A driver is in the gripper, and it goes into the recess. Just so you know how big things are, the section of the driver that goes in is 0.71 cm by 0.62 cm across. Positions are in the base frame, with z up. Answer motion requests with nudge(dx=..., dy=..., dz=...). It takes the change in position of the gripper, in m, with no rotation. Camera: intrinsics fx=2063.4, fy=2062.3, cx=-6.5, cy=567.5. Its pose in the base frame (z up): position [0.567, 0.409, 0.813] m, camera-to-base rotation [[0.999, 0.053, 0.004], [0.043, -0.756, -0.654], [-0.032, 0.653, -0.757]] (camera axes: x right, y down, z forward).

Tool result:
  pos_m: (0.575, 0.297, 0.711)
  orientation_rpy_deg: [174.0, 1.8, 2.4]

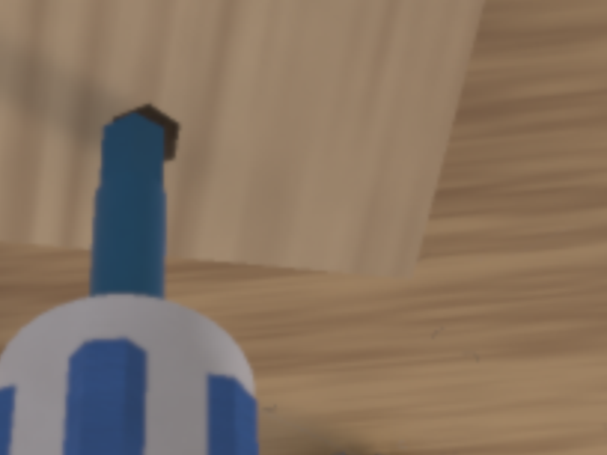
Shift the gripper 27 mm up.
nudge(dx=0.000, dy=0.000, dz=0.027)
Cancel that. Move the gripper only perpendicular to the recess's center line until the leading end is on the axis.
nudge(dx=0.001, dy=0.000, dz=0.000)
